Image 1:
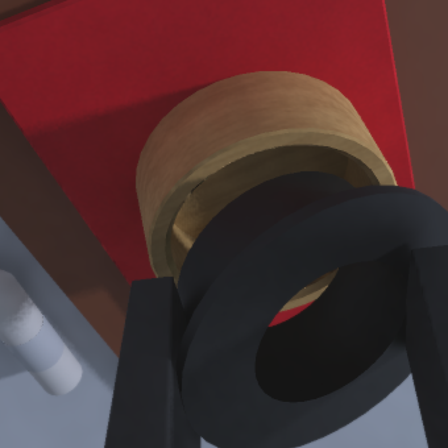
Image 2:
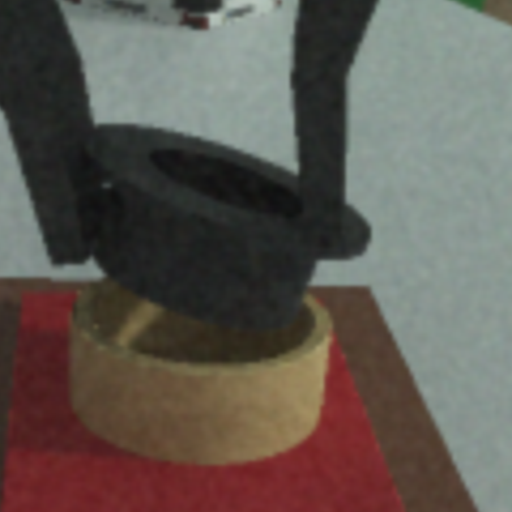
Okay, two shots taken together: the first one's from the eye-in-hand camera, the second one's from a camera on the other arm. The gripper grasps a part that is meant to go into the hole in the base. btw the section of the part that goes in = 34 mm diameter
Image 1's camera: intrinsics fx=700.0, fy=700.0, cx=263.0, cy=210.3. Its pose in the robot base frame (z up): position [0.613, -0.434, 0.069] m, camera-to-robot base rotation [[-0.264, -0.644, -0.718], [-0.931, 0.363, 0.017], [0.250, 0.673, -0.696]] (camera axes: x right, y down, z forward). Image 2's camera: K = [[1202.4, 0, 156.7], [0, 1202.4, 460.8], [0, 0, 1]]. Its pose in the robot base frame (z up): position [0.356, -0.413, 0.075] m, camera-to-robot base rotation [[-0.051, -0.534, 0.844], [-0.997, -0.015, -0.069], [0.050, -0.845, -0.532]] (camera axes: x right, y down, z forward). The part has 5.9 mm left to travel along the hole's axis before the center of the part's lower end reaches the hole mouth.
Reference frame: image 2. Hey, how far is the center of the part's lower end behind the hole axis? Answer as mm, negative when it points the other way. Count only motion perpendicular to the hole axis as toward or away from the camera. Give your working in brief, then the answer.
Image 2: leading end at [194, 279], hole at [201, 312]
Image 1: leading end at [278, 266], hole at [277, 234]
Let g be the gap along the axis, d the offset away from image 2's camera, and s the offset to the right in image 2
s ≈ -1.6 mm
In image 2 it looks 5.0 mm out along the axis: 0.91 g + 0.42 d = 5.0
In image 1 it looks 4.8 mm out along the axis: 0.74 g - 0.66 d + 0.06 s = 4.8
Solving: g = 5.9 mm, d = -0.8 mm
Final answer: -0.8
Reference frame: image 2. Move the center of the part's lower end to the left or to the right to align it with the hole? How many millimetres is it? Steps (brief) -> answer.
Leading end at [194, 279], hole at [201, 312]
Gap along the axis ≈ 5.9 mm
Pushed straight in, it lands at [191, 313]
Its miss has a component of 9.9 px to the left
Scale that way ≈ 6.29 px/mm
Offset = 9.9 / 6.29 = 1.6 mm
Final answer: right, 1.6 mm
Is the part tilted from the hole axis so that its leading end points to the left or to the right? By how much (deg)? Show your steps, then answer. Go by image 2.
Leading end at [194, 279]
10 mm back along its center line: [214, 219]
If it were straight, that would be at [198, 218]
The difference has a component of 16.4 px to the right
At about 6.57 px/mm, that's 16.4 / 6.57 = 2.5 mm
Its tail end leans asin(2.5 / 10) = 14° that way, so its leading end points to the left
Final answer: left, 14°
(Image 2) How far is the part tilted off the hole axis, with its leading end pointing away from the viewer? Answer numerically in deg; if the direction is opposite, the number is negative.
-4
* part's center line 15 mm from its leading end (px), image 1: [330, 329]
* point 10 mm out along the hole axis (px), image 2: [206, 253]
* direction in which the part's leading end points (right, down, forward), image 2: [-0.30, 0.84, 0.46]
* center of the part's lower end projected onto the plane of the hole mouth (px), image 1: [269, 240]
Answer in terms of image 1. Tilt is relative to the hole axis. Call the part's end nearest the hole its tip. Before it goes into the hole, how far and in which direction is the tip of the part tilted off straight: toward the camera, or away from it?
3° away from the camera
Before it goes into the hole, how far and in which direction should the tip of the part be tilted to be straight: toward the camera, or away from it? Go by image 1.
3° toward the camera
